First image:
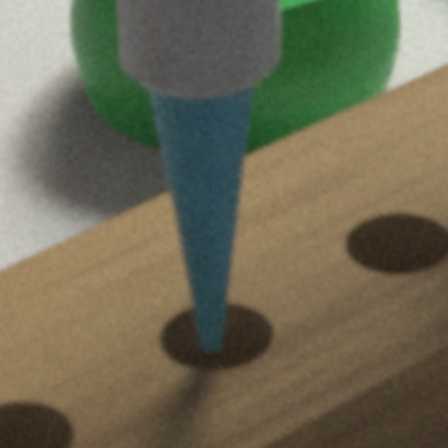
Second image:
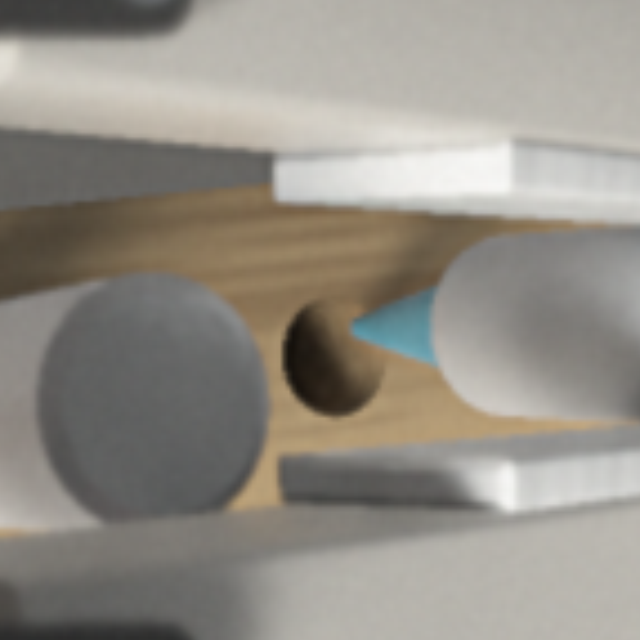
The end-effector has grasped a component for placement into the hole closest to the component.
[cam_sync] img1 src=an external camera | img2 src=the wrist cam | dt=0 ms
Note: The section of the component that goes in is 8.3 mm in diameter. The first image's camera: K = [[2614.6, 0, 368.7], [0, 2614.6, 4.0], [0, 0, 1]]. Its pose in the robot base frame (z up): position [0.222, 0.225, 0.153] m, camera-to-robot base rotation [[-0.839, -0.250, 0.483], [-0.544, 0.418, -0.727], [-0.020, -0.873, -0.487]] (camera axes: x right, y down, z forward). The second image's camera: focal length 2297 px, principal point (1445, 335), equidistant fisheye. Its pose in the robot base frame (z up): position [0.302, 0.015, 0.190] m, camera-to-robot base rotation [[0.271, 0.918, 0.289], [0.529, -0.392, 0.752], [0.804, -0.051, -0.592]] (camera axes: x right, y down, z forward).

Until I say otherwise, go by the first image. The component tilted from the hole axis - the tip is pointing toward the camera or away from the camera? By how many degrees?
4° toward

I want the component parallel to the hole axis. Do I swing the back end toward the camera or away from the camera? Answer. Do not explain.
Toward

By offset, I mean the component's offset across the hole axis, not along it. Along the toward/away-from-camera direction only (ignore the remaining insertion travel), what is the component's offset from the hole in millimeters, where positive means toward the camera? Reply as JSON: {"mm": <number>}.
{"mm": 3}

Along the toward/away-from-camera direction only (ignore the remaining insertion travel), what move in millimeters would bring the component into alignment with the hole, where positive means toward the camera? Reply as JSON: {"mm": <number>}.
{"mm": -3}

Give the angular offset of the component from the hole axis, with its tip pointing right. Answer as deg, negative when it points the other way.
-1
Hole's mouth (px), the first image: (216, 336)
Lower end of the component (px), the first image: (211, 345)
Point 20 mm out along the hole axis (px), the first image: (203, 124)
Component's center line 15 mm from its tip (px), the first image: (205, 180)
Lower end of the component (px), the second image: (359, 327)
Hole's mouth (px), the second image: (334, 357)
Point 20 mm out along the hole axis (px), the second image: (457, 344)
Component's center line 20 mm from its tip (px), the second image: (473, 326)
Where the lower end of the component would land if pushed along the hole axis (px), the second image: (353, 328)
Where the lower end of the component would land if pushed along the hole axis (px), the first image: (211, 357)
